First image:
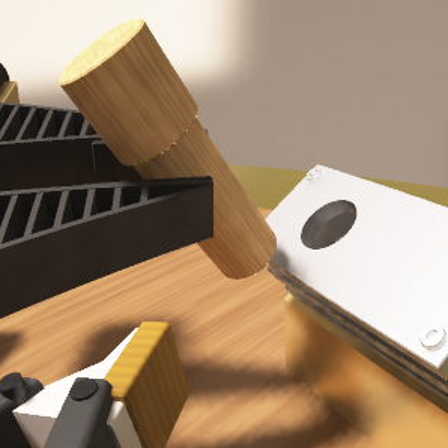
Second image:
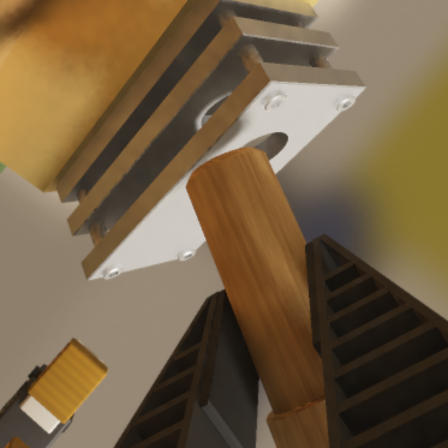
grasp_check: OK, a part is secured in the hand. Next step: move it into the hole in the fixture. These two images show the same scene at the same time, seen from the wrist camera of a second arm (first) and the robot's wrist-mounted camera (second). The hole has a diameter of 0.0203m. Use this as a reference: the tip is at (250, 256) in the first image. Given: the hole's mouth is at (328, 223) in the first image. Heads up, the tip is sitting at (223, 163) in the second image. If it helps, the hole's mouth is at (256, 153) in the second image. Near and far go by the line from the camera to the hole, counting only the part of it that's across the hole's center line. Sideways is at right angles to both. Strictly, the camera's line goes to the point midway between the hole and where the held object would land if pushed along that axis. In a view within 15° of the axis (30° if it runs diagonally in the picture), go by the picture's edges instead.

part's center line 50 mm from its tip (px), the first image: (161, 137)
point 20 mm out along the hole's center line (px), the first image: (294, 179)
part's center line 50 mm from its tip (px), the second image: (315, 381)
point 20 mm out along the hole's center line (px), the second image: (289, 216)
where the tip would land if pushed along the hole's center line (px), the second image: (210, 137)
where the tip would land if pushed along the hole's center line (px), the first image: (264, 270)

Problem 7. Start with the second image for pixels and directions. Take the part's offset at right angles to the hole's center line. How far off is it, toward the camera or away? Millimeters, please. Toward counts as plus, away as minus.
+23.7 mm

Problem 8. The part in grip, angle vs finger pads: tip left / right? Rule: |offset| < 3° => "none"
none

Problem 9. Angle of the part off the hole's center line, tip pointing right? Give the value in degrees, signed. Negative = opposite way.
4

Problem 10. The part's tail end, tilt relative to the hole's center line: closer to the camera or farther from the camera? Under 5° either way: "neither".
farther

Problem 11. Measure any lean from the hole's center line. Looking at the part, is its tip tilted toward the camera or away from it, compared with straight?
toward
